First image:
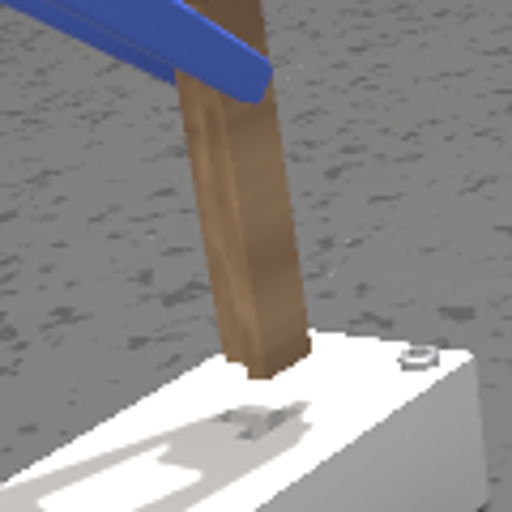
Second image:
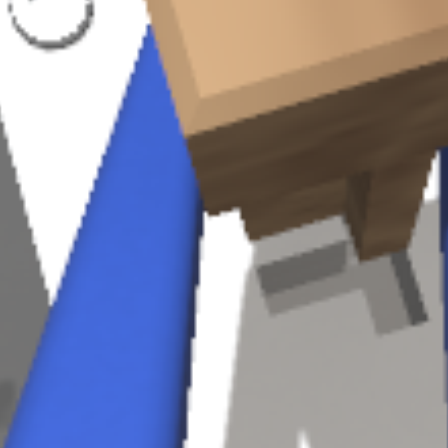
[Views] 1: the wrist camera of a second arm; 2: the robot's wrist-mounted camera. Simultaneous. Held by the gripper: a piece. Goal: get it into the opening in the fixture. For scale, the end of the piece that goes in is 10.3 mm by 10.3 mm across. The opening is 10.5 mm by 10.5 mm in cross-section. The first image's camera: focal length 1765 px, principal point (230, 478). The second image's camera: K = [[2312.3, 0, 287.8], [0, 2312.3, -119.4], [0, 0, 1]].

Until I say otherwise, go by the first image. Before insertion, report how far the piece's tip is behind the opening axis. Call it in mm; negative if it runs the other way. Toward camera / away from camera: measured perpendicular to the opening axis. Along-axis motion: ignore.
+3
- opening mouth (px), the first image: (249, 419)
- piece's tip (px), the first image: (260, 363)
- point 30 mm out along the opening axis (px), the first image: (214, 207)
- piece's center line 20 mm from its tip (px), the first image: (237, 222)
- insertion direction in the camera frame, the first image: [0.16, 0.89, 0.43]
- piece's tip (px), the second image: (313, 197)
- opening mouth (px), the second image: (334, 270)
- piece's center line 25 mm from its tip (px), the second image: (313, 129)
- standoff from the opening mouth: 7 mm
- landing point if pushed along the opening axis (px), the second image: (313, 212)
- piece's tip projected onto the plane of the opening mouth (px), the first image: (267, 406)
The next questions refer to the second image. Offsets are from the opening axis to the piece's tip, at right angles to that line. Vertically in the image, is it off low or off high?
High
